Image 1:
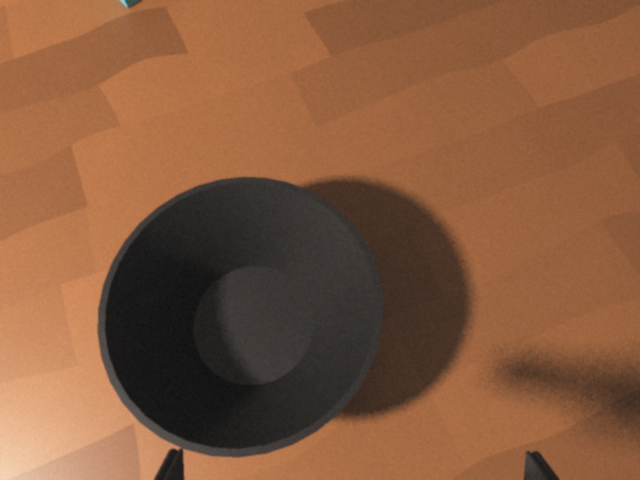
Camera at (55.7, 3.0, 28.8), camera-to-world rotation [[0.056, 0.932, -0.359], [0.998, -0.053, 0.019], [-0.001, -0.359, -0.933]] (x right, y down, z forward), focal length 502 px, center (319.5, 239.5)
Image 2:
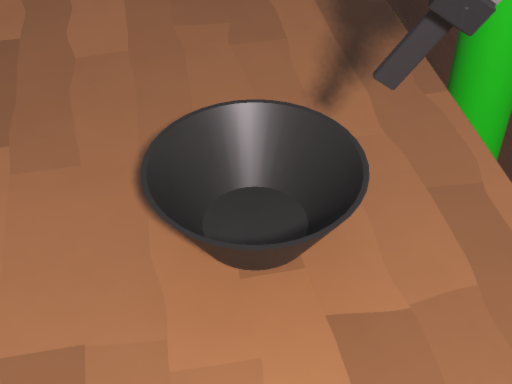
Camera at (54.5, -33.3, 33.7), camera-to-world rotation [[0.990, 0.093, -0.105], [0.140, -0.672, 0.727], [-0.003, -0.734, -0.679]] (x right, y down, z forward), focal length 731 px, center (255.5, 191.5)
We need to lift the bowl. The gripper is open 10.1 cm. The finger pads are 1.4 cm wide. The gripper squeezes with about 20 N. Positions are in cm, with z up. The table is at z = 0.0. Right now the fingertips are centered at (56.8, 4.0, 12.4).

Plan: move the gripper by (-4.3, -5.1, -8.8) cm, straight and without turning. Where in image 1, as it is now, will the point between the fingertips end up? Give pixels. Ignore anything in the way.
(231, 368)

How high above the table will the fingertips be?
3.5 cm

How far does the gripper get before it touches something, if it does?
About 8.7 cm

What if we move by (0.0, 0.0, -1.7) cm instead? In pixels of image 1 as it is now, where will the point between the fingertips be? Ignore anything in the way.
(350, 467)
